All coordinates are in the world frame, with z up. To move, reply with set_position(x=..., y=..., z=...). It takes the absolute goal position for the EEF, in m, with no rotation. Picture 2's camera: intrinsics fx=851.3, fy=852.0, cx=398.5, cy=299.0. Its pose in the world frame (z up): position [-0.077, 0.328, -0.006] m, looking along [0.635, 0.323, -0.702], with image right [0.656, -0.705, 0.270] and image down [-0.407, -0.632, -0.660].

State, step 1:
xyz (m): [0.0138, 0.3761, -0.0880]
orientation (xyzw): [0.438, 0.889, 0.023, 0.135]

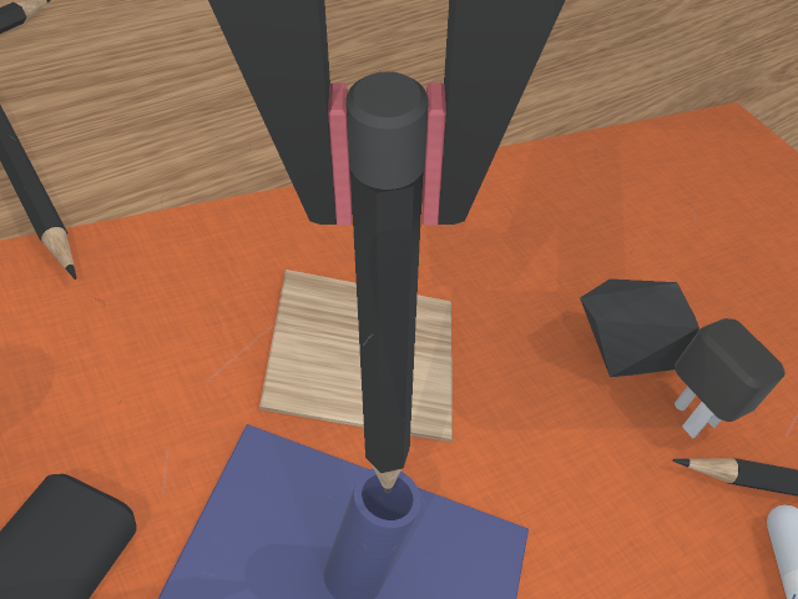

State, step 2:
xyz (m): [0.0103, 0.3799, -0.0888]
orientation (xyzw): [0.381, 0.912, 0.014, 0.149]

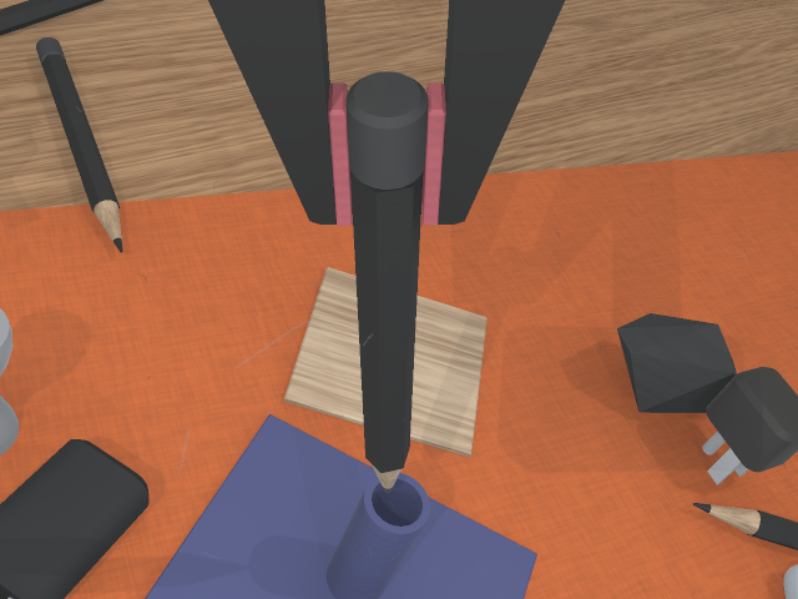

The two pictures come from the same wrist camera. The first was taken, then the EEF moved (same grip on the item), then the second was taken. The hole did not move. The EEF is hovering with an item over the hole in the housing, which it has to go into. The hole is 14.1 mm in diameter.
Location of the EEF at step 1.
[0.0138, 0.3761, -0.0880]
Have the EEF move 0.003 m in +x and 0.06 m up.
set_position(x=0.0133, y=0.3799, z=-0.0288)
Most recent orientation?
[0.381, 0.912, 0.014, 0.149]
